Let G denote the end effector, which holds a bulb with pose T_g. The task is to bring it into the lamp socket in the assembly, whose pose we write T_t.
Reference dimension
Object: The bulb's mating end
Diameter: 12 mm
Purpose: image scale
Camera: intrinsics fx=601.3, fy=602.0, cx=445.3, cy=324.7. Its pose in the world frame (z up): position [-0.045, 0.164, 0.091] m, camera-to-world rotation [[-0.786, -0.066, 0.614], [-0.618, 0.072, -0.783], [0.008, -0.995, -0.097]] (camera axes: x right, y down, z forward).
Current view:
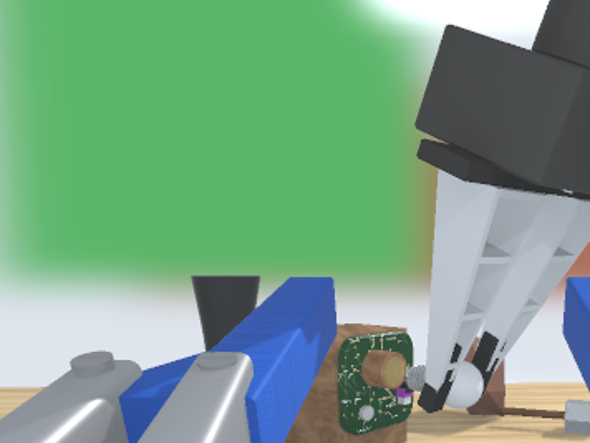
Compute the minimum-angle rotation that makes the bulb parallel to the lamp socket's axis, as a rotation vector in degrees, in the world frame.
[0, 0, 0]
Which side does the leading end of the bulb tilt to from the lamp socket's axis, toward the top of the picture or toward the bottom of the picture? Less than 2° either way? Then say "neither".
neither
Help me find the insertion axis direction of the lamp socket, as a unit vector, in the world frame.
[1.00, 0.00, 0.00]
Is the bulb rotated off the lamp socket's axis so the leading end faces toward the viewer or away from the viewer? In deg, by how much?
0°
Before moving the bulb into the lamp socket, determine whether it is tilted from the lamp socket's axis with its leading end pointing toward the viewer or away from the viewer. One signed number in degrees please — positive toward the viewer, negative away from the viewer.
0
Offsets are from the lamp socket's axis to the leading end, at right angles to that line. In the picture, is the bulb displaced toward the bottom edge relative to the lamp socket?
Yes
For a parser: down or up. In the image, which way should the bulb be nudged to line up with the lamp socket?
up
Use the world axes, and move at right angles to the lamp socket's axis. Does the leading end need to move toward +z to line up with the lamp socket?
Yes
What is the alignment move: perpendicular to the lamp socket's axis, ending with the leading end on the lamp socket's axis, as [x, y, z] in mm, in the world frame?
[0.0, 0.5, 1.7]
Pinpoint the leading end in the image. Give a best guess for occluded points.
[414, 377]
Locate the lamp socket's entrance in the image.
[394, 370]
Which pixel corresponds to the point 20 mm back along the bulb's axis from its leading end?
[449, 383]
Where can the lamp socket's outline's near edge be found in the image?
[385, 369]
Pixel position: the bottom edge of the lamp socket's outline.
[392, 385]
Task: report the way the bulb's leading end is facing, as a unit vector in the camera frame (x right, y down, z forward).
[-0.79, -0.07, 0.61]
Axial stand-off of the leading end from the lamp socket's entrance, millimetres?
11.6 mm
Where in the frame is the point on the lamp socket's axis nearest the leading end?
[413, 373]
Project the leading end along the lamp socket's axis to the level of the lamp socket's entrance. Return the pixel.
[395, 374]
